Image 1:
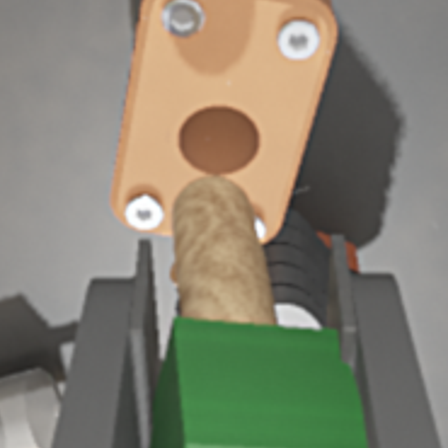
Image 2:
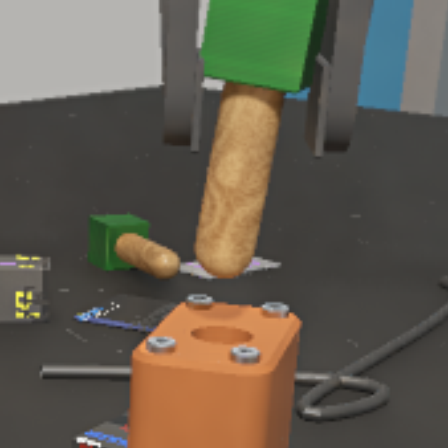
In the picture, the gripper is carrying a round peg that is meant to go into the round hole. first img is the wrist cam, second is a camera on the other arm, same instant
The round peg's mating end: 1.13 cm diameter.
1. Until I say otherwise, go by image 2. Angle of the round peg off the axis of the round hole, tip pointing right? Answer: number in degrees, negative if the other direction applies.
-6

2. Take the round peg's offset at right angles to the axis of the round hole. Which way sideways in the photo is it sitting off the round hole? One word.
left

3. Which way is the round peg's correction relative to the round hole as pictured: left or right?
Right

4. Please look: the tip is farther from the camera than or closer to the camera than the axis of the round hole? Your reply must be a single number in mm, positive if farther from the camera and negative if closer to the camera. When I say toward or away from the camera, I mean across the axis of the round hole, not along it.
-1.2

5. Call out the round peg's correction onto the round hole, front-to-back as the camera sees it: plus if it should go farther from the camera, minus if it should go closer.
+1.2 mm
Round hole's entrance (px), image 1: x=219, y=141
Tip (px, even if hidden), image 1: x=208, y=193
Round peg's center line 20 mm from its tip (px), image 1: x=224, y=287
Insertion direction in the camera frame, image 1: [0.01, -0.60, 0.80]
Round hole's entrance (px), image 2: x=222, y=334
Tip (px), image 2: x=219, y=276
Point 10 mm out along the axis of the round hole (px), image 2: x=226, y=284
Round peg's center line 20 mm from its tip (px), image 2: x=239, y=170
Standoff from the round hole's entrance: 11.7 mm
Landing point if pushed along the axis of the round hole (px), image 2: x=215, y=336
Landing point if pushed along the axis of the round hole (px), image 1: x=209, y=147
